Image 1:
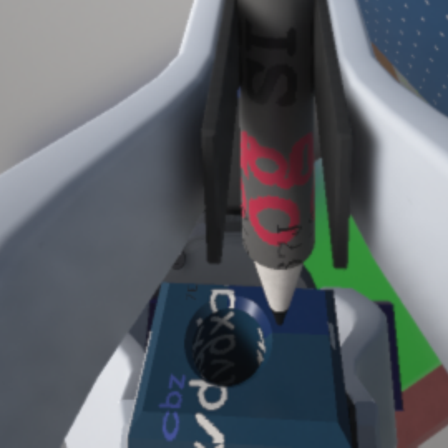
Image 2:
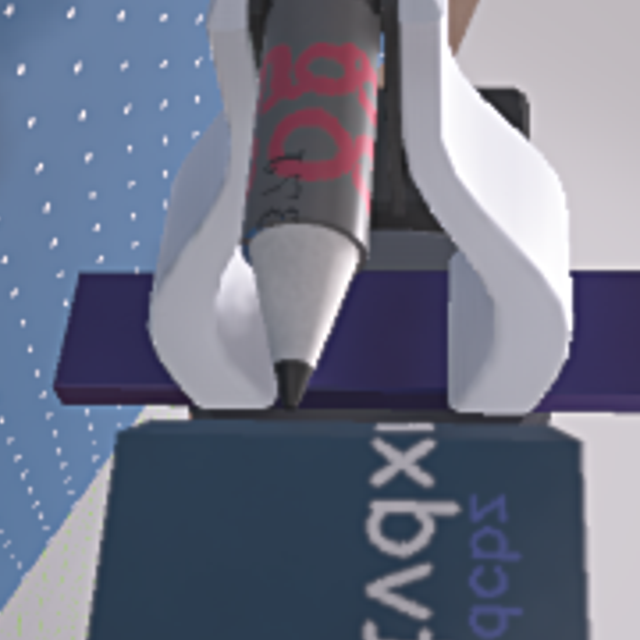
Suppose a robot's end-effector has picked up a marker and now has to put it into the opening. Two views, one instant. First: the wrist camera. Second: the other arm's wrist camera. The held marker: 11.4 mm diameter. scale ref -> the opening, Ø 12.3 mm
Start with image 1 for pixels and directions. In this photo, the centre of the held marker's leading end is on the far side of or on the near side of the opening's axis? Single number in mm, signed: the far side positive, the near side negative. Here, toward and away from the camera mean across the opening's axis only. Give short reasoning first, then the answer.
Image 1: leading end at (279, 322), opening at (228, 337)
Image 2: leading end at (289, 408), opening at (387, 468)
Let g be the gap along the axis, d the offset away from image 1's camera, and s the offset to the right in image 1
s ≈ 8.4 mm
In image 1 it looks 1.5 mm out along the axis: 0.65 g + 0.76 d - 0.04 s = 1.5
In image 2 it looks 4.6 mm out along the axis: 0.94 g + 0.35 d = 4.6
Solving: g = 5.9 mm, d = -2.6 mm
Answer: -2.6
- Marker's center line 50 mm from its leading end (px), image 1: (275, 23)
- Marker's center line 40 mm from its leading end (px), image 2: (322, 35)
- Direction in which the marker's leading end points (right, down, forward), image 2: [-0.08, 0.91, -0.40]
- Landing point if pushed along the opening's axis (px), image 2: (284, 475)
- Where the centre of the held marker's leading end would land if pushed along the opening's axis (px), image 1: (279, 355)
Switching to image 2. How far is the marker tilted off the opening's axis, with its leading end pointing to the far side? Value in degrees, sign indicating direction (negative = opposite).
0
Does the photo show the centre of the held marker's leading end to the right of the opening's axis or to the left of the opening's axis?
Left
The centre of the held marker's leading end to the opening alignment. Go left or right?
Right
